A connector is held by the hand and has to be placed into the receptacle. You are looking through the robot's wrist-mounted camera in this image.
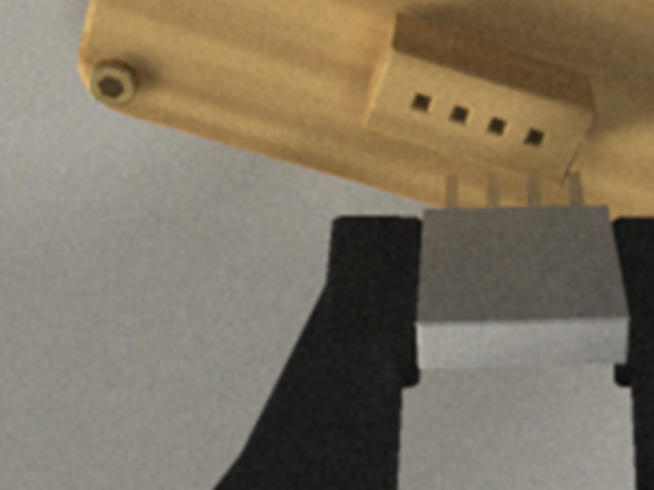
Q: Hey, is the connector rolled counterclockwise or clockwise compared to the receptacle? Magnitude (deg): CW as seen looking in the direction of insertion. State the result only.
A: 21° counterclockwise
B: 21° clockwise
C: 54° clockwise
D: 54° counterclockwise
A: A
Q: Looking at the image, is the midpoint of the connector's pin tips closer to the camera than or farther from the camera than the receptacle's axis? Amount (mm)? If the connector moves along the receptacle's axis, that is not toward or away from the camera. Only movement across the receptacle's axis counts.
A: 5.5 mm farther
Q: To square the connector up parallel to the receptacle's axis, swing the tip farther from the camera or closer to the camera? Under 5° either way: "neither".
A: neither
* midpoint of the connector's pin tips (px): [512, 178]
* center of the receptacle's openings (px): [479, 121]
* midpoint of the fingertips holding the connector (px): [517, 230]
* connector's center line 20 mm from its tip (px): [519, 277]
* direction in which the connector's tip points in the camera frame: [-0.05, -0.49, 0.87]
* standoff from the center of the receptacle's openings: 5.3 mm
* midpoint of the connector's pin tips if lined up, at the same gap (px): [480, 142]
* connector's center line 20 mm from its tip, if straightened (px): [519, 276]
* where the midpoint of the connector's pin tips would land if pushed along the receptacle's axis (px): [511, 156]
